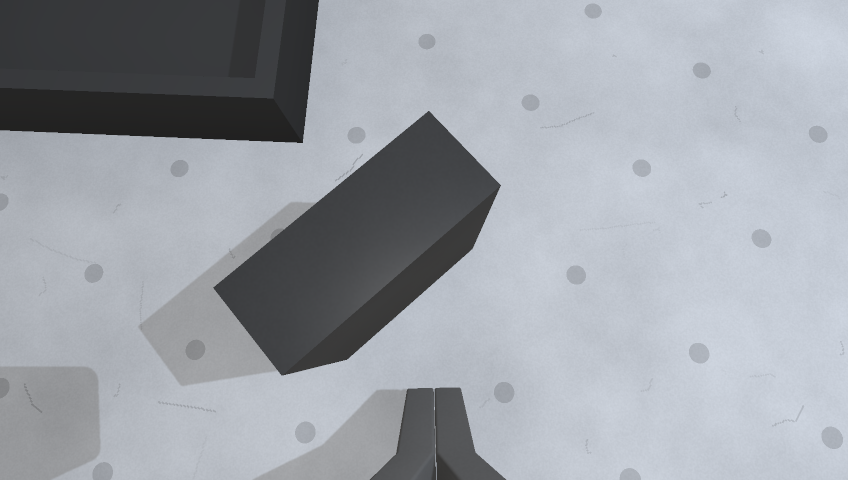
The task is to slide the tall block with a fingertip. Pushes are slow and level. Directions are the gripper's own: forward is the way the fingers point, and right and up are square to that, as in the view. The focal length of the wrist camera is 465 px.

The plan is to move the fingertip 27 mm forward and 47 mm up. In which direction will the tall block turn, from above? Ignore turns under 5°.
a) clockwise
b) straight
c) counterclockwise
c
